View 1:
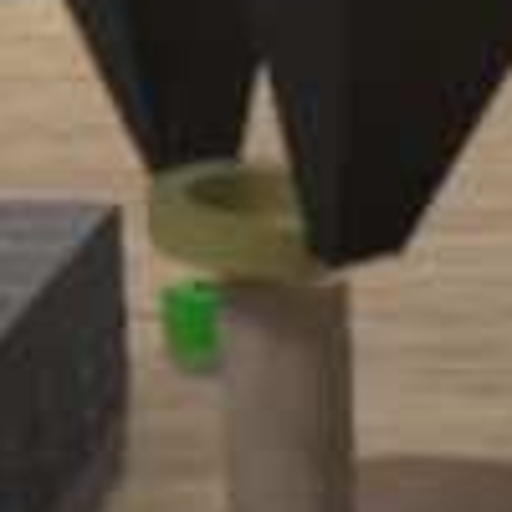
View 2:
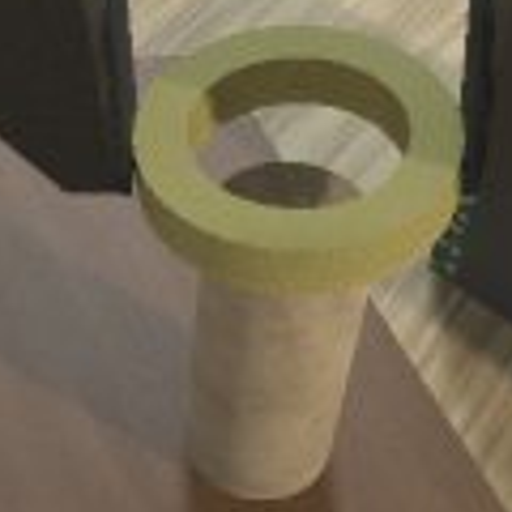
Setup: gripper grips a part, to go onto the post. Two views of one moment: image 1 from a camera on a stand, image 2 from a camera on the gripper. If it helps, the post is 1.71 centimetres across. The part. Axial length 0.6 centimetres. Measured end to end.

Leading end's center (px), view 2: (298, 176)
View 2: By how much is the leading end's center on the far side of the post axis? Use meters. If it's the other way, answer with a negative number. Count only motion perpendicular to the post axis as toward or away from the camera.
+0.0020
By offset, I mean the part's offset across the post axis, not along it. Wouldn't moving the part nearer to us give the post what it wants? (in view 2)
Yes
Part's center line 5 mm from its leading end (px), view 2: (298, 138)
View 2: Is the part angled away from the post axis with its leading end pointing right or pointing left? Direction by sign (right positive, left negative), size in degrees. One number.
+7
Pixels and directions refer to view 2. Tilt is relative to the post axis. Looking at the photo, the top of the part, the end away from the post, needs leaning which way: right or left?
right
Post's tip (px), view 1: (283, 277)
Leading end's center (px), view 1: (269, 240)
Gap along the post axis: 0.0049 m
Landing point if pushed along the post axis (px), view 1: (271, 278)
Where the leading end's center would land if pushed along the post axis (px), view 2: (292, 209)
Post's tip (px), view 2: (294, 225)
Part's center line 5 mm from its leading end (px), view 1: (269, 202)
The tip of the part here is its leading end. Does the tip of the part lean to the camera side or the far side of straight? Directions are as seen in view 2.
It leans to the camera side, by 2°.
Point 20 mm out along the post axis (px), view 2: (320, 76)
